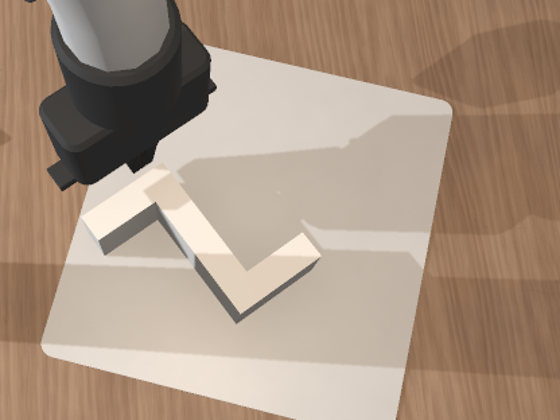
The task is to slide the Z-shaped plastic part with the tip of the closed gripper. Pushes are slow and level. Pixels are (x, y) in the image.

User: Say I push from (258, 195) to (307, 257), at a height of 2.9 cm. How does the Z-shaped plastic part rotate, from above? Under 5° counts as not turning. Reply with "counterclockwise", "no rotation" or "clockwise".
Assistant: clockwise
